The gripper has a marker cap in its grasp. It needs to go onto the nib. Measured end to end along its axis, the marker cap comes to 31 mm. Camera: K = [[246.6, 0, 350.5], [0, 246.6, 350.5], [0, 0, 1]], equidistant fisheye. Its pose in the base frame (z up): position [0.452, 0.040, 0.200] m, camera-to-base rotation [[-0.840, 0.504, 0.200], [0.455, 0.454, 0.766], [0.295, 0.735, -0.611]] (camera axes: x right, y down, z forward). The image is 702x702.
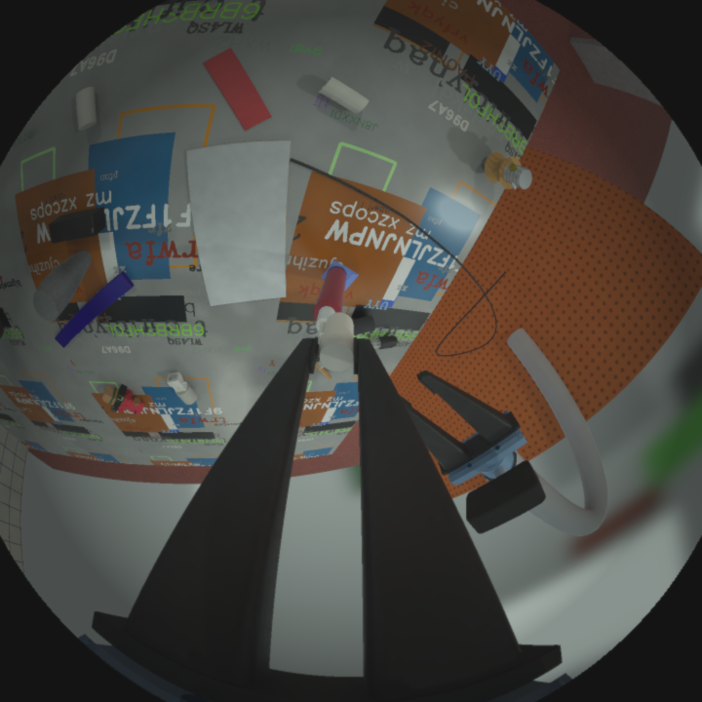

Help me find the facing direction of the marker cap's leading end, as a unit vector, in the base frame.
[-0.11, 0.39, -0.91]
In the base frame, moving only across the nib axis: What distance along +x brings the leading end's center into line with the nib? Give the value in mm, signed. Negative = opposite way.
12.3
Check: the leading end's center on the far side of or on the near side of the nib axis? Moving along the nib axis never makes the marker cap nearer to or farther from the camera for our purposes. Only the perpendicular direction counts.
Near side
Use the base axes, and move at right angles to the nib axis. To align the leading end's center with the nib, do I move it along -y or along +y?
+y
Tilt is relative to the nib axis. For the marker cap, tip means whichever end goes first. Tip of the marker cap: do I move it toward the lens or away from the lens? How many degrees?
Toward the lens, 2°
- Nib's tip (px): [322, 334]
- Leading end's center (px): [339, 324]
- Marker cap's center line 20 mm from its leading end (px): [337, 344]
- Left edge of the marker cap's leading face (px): [326, 322]
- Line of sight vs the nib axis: 32 degrees
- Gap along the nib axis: 1.4 mm
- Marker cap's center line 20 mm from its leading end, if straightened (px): [336, 345]
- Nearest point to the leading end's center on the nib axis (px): [321, 336]
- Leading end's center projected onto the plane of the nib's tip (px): [339, 323]
